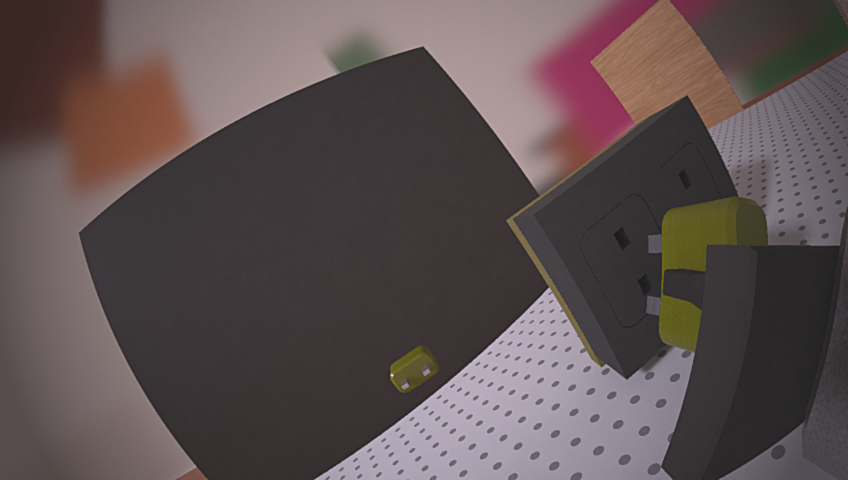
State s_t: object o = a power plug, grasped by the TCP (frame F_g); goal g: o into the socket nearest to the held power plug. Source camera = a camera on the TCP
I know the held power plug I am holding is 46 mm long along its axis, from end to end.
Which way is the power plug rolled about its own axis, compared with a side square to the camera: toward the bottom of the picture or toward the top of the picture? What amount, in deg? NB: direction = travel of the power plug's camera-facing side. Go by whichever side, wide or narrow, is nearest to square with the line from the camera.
down, 4°
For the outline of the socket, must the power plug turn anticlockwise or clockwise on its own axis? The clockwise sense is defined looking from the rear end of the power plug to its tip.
anticlockwise
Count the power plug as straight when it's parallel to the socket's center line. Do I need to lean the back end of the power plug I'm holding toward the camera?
Yes.
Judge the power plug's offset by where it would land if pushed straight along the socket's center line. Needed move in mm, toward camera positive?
3 mm
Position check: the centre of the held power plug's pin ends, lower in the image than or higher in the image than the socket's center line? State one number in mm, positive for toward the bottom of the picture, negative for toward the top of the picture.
4
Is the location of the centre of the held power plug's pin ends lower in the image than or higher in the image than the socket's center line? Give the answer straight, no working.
lower
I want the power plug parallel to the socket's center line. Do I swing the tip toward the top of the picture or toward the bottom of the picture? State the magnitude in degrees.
up, 4°
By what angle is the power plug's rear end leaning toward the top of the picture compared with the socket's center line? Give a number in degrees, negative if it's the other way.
4
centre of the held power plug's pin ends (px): (651, 274)
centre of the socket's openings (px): (635, 261)
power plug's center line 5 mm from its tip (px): (659, 274)
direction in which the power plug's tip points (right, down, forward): [-0.05, 0.05, 1.00]
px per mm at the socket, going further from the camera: 1.9
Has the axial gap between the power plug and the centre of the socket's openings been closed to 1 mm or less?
no
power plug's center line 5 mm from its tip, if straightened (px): (659, 275)
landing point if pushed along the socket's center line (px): (639, 272)
